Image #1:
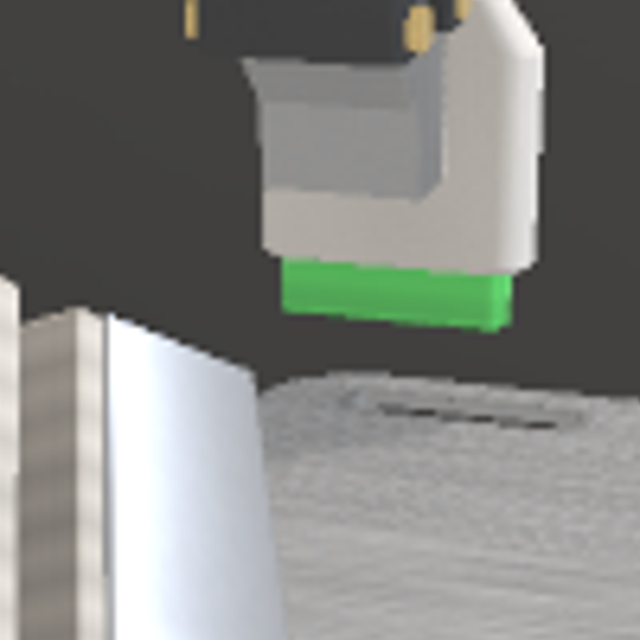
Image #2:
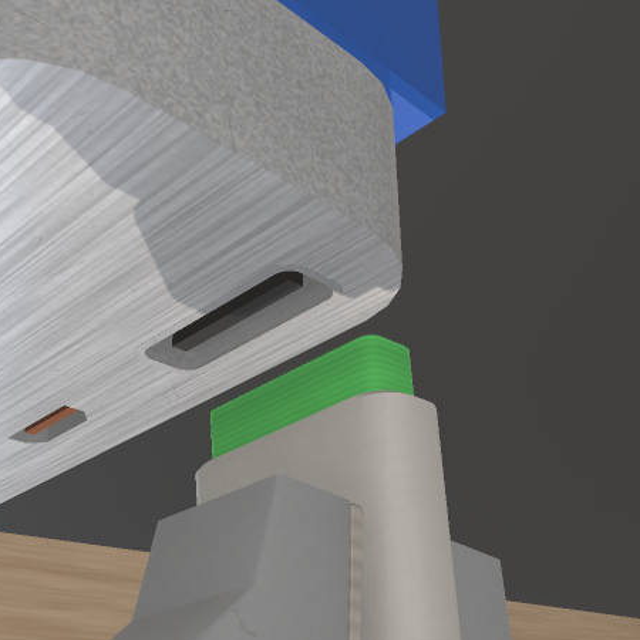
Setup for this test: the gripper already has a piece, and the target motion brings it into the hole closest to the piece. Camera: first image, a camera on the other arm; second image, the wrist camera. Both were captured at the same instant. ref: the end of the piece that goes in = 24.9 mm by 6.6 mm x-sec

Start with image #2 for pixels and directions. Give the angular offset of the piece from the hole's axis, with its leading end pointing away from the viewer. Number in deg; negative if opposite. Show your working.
If it were straight, the piece would be seen about 64° from end-on
It's seen about 67° from end-on
Its tail end leans 67 - 64 = 3° away from the viewer, so its leading end points toward the viewer
Answer: -3
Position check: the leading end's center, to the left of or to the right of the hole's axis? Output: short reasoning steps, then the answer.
Leading end at [304, 382], hole at [234, 324]
Gap along the axis ≈ 9.4 mm
Pushed straight in, it lands at [302, 301]
Its miss has a component of 68.2 px to the right
Scale that way ≈ 9.3 px/mm
Offset = 68.2 / 9.3 = 7.3 mm
Answer: right
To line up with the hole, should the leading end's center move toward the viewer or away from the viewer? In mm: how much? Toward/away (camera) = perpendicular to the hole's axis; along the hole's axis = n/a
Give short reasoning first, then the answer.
Image #2: leading end at [304, 382], hole at [234, 324]
Image #1: leading end at [394, 315], hole at [464, 410]
Let g be the gap along the axis, d the offset away from image #2's camera, and s the offset to the right in image #2
s ≈ 7.3 mm
In image #2 it looks 5.7 mm out along the axis: 0.88 g + 0.48 d - 0.02 s = 5.7
In image #1 it looks -8.0 mm across the axis (right is positive): 0.89 d - 0.46 s = -8.0
Solving: g = 9.5 mm, d = -5.2 mm
Answer: 5.2 mm away
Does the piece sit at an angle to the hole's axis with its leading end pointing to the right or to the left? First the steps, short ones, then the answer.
Leading end at [304, 382]
10 mm back along its center line: [311, 473]
If it were straight, that would be at [307, 472]
The difference has a component of 4.2 px to the right
At about 9.89 px/mm, that's 4.2 / 9.89 = 0.4 mm
Its tail end leans asin(0.4 / 10) = 2° that way, so its leading end points to the left
Answer: left
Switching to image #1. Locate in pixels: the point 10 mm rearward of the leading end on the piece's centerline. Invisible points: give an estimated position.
[397, 226]
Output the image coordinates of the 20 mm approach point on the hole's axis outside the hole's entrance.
[470, 233]
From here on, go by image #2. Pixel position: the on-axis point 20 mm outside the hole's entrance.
[236, 495]
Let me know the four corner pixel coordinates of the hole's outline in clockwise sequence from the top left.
[137, 353], [288, 265], [341, 292], [189, 373]
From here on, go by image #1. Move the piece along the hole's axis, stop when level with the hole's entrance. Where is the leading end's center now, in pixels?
[392, 396]
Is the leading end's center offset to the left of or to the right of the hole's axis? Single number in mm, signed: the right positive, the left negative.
-7.9
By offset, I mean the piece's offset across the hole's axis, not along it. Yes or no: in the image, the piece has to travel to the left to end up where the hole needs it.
No
